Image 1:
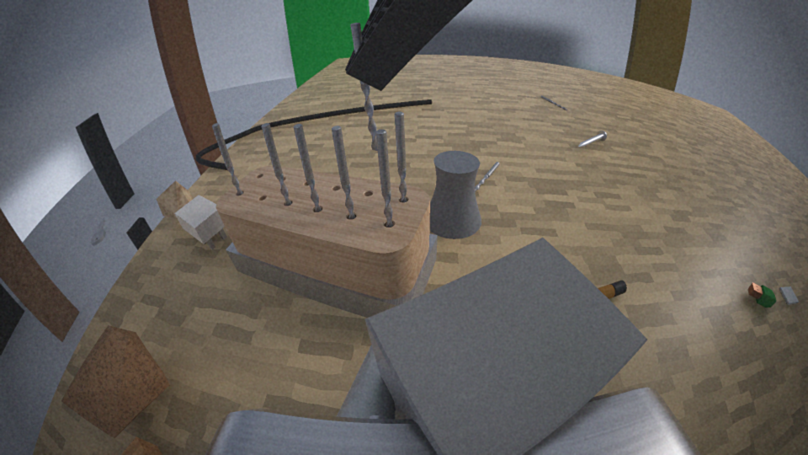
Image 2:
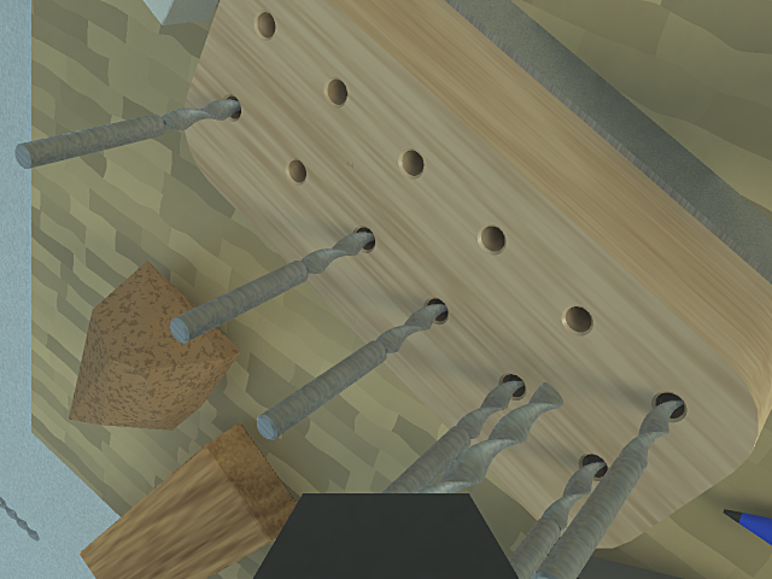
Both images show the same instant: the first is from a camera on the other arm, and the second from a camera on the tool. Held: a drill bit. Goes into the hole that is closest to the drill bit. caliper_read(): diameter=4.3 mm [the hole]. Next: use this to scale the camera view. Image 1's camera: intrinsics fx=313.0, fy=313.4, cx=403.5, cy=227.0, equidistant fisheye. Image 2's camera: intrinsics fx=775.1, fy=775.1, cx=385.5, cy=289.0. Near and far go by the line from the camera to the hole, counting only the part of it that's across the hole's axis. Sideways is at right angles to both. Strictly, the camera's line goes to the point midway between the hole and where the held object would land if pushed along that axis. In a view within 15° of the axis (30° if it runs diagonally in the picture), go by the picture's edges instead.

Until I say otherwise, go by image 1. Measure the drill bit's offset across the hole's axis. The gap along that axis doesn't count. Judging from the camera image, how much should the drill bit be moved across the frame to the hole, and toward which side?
6 mm toward the left
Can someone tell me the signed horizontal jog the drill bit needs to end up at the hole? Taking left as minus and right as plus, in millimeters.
-6 mm
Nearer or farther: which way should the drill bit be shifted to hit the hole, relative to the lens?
Nearer
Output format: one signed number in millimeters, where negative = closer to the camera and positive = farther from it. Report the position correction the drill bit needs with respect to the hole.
-1
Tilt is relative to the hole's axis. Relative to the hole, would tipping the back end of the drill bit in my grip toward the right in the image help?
Yes
